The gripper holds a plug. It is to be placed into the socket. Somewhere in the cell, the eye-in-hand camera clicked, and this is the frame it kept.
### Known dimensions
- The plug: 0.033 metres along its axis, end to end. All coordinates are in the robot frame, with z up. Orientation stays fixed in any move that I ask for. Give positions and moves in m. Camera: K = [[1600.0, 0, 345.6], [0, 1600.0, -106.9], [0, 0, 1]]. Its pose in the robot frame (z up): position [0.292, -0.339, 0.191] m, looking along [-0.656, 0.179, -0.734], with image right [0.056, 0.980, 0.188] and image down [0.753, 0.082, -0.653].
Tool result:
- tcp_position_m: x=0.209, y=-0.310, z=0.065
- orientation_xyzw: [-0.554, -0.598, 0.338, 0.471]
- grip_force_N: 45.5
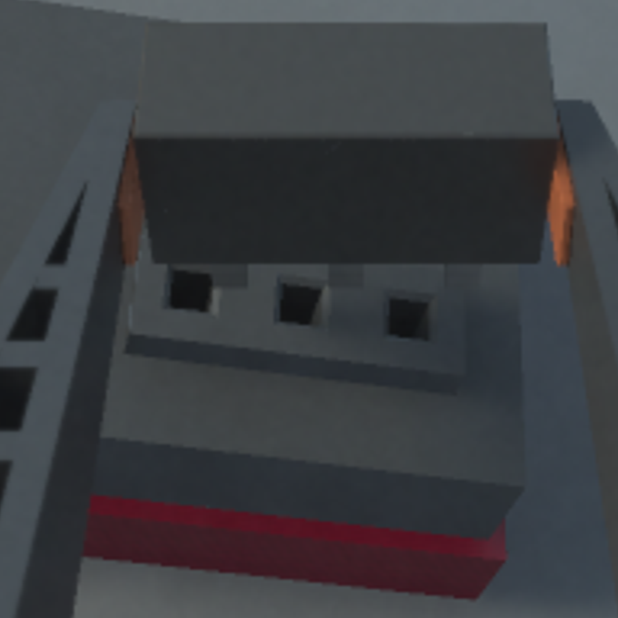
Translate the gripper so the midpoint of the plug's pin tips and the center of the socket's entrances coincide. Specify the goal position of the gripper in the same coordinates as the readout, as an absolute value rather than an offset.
x=0.208, y=-0.313, z=0.056
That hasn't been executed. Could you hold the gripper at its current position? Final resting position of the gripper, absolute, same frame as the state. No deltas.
x=0.209, y=-0.310, z=0.065
